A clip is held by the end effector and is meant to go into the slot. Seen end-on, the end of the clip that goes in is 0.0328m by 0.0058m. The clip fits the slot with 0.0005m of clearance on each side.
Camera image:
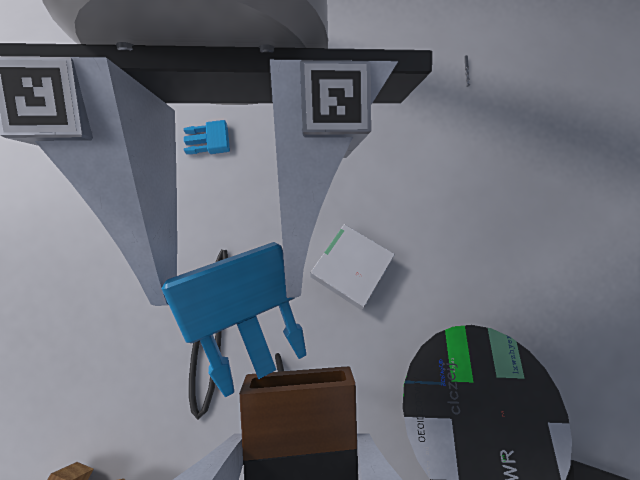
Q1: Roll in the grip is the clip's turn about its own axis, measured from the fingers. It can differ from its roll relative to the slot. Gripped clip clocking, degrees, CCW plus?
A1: +18°
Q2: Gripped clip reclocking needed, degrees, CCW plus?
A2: -18°
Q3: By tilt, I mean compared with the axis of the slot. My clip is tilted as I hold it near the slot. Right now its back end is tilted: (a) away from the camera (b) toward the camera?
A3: b
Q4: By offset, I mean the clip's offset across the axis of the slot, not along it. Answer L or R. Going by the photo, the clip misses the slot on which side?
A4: L
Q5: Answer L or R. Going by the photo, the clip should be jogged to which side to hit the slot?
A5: R
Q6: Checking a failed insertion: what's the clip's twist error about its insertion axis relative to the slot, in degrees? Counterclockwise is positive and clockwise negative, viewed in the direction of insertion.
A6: 17°
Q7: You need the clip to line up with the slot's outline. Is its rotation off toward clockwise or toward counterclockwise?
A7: It's off toward counterclockwise.
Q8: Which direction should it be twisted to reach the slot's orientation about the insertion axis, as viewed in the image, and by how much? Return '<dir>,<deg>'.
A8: clockwise,17
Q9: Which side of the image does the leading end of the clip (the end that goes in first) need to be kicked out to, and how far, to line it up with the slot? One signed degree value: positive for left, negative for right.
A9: 15°
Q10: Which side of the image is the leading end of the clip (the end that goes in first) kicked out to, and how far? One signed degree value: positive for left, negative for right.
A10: -15°
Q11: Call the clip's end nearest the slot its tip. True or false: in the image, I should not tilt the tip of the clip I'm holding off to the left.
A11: False
